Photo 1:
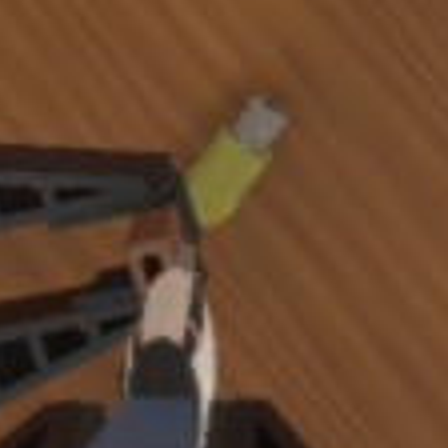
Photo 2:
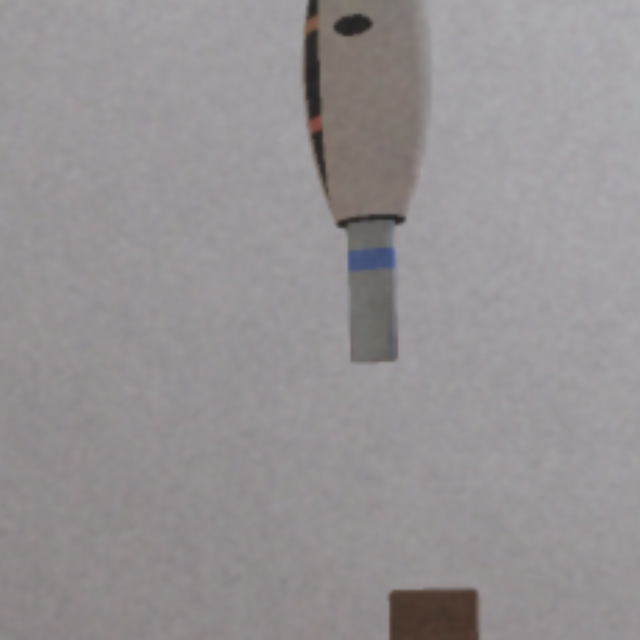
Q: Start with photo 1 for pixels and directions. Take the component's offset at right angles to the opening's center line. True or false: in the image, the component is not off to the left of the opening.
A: True
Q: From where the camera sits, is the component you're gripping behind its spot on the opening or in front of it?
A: In front
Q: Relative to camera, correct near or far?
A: Far
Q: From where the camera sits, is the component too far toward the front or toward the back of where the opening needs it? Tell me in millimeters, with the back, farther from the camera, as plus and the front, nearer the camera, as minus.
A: -9.8 mm
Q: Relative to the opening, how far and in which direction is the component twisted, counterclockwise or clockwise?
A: It's twisted 14.9° clockwise.
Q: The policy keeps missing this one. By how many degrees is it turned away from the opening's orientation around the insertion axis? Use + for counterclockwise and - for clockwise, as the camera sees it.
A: -14.9°
